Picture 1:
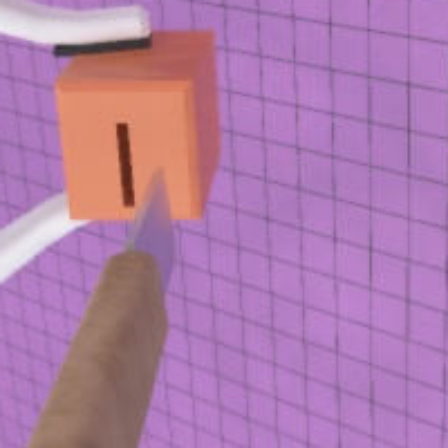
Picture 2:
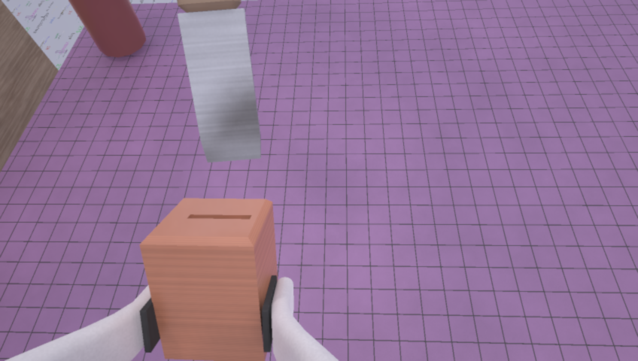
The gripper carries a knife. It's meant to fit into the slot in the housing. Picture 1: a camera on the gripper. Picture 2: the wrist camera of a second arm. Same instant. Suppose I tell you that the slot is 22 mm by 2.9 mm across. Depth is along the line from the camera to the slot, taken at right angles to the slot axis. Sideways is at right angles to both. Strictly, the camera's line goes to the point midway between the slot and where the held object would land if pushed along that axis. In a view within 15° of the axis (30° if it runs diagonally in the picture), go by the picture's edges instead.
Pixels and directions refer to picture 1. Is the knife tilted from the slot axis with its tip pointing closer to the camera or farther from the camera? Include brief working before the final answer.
If it were straight, the knife would be seen about 25° from end-on
It's seen about 21° from end-on
Its rear end leans 25 - 21 = 4° closer to the camera, so its tip points farther from the camera
So: Farther

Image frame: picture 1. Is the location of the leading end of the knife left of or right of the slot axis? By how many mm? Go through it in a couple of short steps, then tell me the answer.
Tip at x=167, y=206, slot at x=125, y=166
Gap along the axis ≈ 16.6 mm
Pushed straight in, it lands at x=177, y=179
Its miss has a component of 53.0 px right
Scale that way ≈ 4.16 px/mm
Offset = 53.0 / 4.16 = 12.7 mm
So: 12.7 mm right

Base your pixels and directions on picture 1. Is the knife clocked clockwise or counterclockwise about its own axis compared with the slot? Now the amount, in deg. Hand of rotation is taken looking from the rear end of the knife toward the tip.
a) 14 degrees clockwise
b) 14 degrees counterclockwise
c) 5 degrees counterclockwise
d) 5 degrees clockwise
c

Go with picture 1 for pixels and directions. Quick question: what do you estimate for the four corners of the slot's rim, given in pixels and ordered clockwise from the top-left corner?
x=115, y=123, x=127, y=123, x=135, y=207, x=123, y=207

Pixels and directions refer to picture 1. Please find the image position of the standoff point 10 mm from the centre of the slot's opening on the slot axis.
x=118, y=181

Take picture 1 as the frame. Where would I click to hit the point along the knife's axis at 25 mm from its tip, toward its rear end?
x=154, y=246

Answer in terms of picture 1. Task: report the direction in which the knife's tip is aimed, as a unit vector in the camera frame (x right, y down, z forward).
[-0.05, -0.34, 0.94]

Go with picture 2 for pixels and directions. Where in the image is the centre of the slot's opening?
x=219, y=216

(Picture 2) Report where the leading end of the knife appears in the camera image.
x=234, y=160

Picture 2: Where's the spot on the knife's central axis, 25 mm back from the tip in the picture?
x=223, y=89

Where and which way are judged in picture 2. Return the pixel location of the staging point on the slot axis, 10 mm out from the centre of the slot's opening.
x=216, y=190

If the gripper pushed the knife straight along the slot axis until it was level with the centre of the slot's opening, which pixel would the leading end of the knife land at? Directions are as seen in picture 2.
x=238, y=201

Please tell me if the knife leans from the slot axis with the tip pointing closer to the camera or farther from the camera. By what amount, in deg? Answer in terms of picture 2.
3 degrees closer

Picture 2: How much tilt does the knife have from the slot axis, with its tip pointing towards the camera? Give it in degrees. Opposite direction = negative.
3
